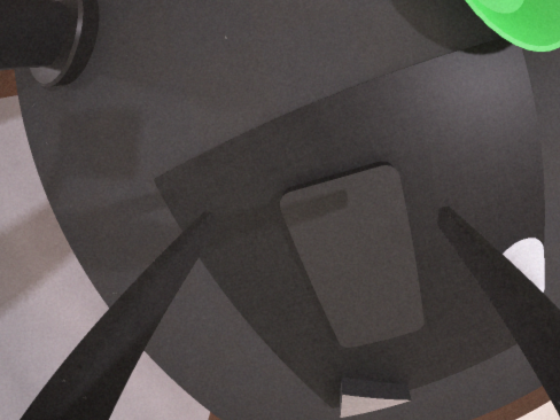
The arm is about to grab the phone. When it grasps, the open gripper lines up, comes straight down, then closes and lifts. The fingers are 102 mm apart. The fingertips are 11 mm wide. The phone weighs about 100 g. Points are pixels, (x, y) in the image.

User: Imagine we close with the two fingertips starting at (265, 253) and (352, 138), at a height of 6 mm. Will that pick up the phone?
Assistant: No.
